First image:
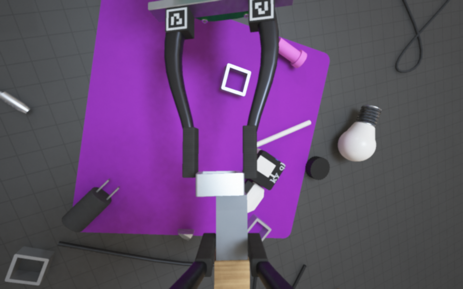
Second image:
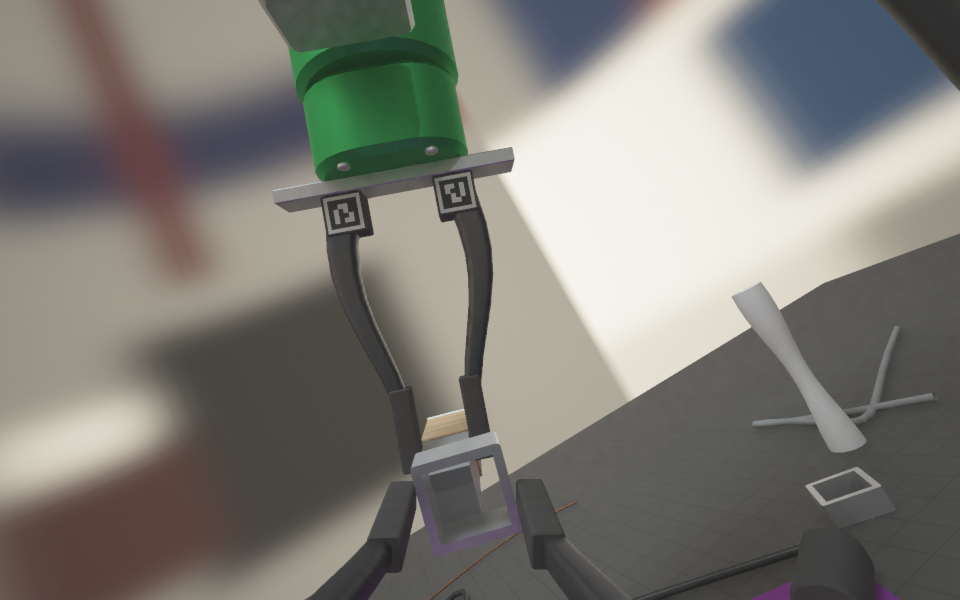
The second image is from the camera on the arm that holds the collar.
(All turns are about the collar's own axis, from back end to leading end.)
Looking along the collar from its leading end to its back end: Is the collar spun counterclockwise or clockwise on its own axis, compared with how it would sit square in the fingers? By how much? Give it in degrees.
Clockwise, 15°
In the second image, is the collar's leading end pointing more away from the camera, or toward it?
Away
